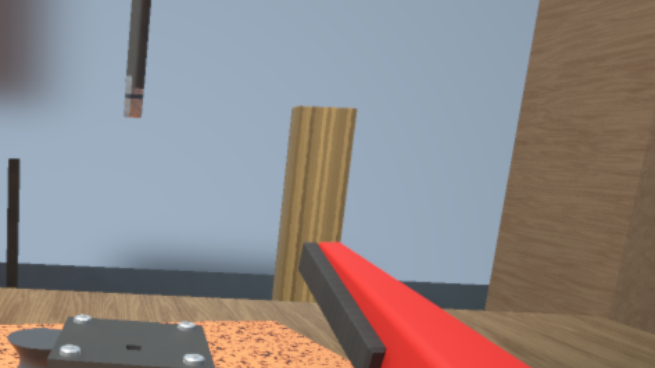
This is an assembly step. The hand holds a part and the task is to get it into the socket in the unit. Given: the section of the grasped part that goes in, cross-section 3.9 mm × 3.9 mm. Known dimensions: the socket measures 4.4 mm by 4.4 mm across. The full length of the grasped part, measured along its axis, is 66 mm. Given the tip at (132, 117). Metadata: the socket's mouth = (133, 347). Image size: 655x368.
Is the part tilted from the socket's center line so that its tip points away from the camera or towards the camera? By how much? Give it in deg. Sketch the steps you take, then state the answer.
Tip at (132, 117)
20 mm back along its center line: (138, 37)
If it were straight, that would be at (136, 38)
The difference has a component of 0.9 px towards the camera
At about 0.69 px/mm, that's 0.9 / 0.69 = 1.3 mm
Its top leans asin(1.3 / 20) = 4° that way, so its tip points away from the camera
=> Away, 4 degrees
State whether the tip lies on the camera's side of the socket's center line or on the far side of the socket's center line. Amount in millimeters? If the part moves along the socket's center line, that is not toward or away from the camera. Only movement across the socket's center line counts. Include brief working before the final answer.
Tip at (132, 117), socket at (133, 347)
Gap along the axis ≈ 63.6 mm
Pushed straight in, it lands at (119, 346)
Its miss has a component of 0.5 px away from the camera
Scale that way ≈ 1.05 px/mm
Offset = 0.5 / 1.05 = 0.5 mm
=> Far side, 0.5 mm
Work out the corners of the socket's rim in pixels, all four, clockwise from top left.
(126, 344), (141, 345), (141, 350), (125, 349)
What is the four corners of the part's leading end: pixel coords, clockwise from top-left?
(124, 116), (135, 117), (140, 118), (129, 117)
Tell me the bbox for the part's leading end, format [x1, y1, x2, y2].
[124, 116, 140, 118]
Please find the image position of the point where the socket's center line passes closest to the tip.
(147, 118)
